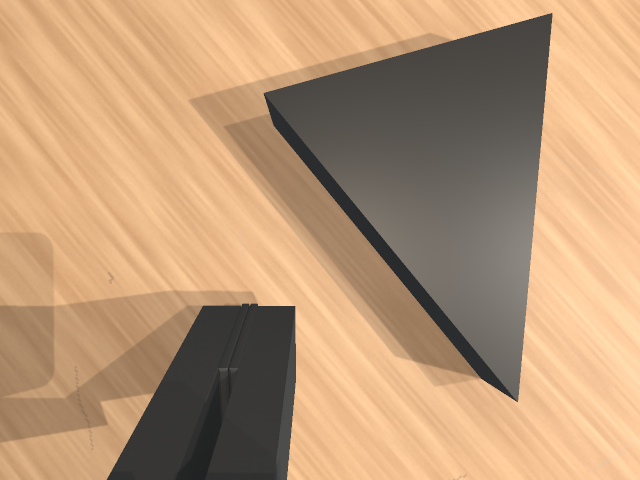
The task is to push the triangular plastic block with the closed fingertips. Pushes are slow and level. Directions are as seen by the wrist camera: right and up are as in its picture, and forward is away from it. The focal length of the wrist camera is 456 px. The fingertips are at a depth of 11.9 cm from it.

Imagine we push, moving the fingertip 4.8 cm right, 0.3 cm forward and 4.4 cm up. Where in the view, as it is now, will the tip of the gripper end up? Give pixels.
[430, 173]

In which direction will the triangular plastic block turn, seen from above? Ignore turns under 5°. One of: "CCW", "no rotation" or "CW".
no rotation

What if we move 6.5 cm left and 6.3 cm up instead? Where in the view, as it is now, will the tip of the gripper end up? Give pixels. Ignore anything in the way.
[4, 98]

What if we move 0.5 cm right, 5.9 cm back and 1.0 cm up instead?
[222, 363]
